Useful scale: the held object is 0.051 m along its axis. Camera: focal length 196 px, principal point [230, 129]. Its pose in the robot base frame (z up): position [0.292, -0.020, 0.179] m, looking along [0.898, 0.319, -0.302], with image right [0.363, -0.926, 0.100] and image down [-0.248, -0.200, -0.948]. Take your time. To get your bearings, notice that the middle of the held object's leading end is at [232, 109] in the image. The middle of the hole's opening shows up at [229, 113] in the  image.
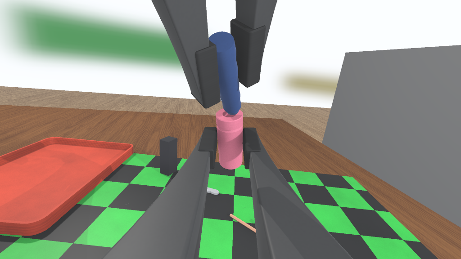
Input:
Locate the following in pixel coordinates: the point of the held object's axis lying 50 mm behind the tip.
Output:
[220, 43]
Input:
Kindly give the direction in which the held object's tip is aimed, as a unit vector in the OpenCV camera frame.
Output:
[0.10, 0.38, 0.92]
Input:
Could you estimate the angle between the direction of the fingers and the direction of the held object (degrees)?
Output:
16 degrees
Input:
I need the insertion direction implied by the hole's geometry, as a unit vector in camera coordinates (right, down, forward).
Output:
[0.03, 0.81, 0.58]
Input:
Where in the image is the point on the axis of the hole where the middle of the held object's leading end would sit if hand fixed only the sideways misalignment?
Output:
[229, 110]
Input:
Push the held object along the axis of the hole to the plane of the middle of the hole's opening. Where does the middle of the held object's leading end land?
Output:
[232, 112]
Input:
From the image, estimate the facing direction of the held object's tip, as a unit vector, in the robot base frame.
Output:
[0.77, 0.13, -0.63]
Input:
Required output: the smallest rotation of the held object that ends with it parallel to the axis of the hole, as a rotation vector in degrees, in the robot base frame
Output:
[-7, 31, -3]
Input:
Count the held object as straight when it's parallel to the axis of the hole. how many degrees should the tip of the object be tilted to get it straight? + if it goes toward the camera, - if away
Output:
+32°
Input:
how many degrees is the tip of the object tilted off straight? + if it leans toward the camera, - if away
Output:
-32°
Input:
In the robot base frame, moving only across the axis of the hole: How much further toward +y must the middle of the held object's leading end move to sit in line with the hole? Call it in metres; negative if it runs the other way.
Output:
0.002
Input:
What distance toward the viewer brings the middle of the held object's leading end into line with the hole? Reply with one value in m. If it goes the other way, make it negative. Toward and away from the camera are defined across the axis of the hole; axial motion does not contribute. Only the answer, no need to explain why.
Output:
0.001
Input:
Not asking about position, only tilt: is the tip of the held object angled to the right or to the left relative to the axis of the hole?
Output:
Right
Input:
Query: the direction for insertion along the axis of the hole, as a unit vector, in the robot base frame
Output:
[0.33, 0.00, -0.94]
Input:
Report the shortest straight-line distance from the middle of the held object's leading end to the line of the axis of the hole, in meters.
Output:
0.002 m
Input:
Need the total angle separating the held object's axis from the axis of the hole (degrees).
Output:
32 degrees
